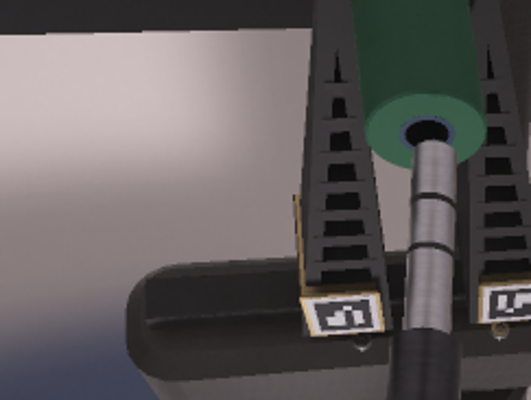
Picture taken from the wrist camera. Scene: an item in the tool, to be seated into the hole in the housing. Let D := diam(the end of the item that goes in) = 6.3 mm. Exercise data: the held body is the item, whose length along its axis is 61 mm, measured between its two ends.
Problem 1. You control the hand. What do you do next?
Tilt the item's tail end 9° right, pivoting on its tip. Shift the item 1.0 mm left and 6.0 mm away from the camera. Then guide it straight in.

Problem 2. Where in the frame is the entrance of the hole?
x=427, y=134

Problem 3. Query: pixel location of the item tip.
x=435, y=149

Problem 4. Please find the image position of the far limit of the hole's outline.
x=428, y=148

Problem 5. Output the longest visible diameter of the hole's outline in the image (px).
44 px

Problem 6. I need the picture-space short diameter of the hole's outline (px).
29 px

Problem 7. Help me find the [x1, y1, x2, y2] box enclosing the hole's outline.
[404, 119, 448, 148]

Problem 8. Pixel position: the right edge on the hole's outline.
x=449, y=132

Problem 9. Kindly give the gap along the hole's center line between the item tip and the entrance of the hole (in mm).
7.1 mm

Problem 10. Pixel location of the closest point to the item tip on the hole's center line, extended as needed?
x=432, y=175

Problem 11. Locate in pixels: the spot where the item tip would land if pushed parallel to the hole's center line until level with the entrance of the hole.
x=430, y=106

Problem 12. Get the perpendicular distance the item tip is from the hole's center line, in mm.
6.1 mm
